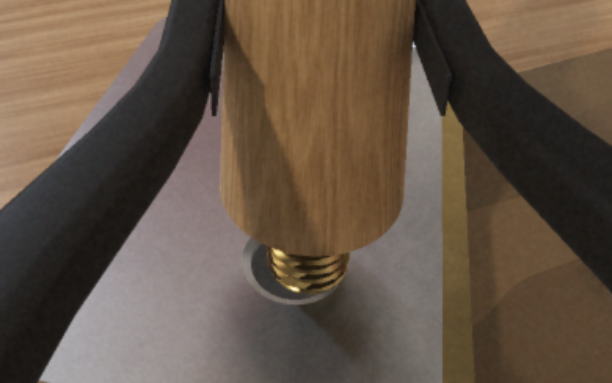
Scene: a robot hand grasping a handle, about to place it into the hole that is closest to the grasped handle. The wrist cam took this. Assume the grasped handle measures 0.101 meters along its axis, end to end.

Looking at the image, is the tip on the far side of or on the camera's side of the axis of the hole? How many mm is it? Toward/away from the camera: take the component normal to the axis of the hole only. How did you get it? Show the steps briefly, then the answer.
Tip at [307, 261], hole at [293, 259]
Gap along the axis ≈ 0.5 mm
Pushed straight in, it lands at [307, 263]
Its miss has a component of 3.3 px towards the camera
Scale that way ≈ 4.19 px/mm
Offset = 3.3 / 4.19 = 0.8 mm
So: Camera's side, 0.8 mm
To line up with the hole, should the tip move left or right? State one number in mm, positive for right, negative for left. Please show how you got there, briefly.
Tip at [307, 261], hole at [293, 259]
Gap along the axis ≈ 0.5 mm
Pushed straight in, it lands at [307, 263]
Its miss has a component of 14.1 px right
Scale that way ≈ 5.16 px/mm
Offset = 14.1 / 5.16 = 2.7 mm
So: -2.7
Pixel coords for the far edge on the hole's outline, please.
[295, 226]
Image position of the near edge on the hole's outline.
[291, 296]
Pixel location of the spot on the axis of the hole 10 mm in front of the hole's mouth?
[294, 222]
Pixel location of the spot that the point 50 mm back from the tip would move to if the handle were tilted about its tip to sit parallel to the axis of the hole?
[317, 41]
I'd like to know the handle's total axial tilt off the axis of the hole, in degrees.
0°
